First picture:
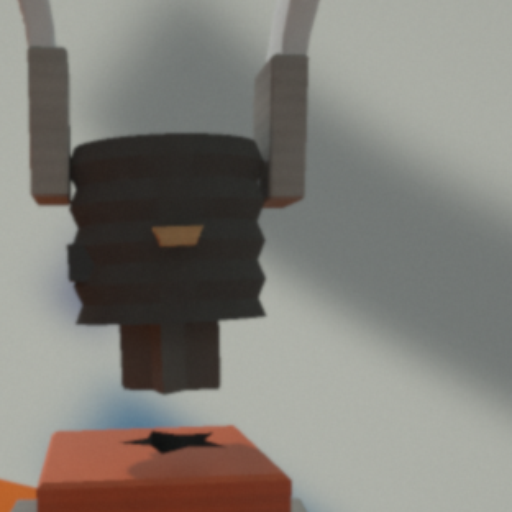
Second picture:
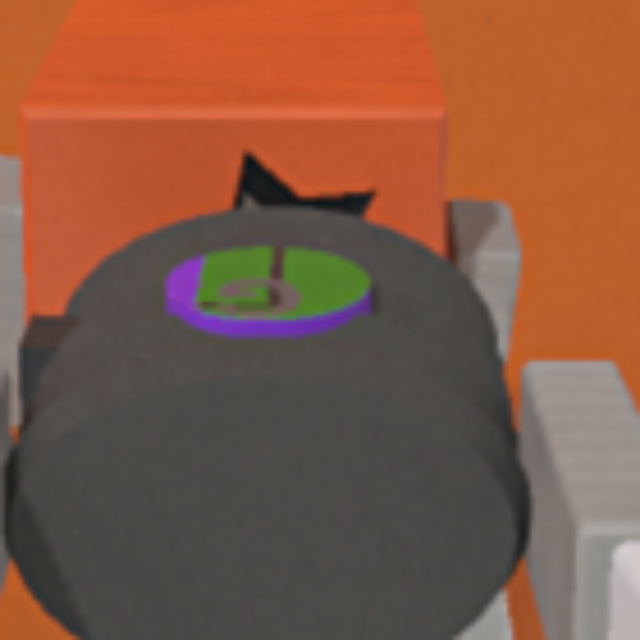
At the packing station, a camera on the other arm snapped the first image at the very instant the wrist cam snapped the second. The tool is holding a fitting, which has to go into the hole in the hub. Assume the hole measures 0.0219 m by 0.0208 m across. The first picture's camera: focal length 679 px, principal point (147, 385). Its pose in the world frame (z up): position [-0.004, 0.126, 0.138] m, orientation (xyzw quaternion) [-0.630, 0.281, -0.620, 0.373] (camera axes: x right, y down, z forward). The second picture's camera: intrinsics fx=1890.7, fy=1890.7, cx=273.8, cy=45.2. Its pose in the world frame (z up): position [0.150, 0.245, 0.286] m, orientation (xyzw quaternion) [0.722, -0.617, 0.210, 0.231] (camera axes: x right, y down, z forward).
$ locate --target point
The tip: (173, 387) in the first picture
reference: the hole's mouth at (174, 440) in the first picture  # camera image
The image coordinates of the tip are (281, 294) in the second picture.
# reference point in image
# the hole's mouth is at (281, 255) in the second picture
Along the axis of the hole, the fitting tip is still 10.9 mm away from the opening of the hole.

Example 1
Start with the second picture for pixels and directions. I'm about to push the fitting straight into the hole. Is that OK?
Yes. It's lined up and straight, so slide it straight in.
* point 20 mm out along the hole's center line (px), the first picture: (172, 342)
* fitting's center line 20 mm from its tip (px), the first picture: (170, 286)
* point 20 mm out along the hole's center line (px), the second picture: (280, 332)
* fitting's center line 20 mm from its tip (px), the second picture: (274, 382)
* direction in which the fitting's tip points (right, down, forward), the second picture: [0.03, -0.23, 0.97]
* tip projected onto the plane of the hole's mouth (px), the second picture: (282, 254)
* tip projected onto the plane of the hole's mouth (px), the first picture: (174, 440)
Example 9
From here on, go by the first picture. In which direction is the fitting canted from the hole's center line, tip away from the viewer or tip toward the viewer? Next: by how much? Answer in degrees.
0 deg
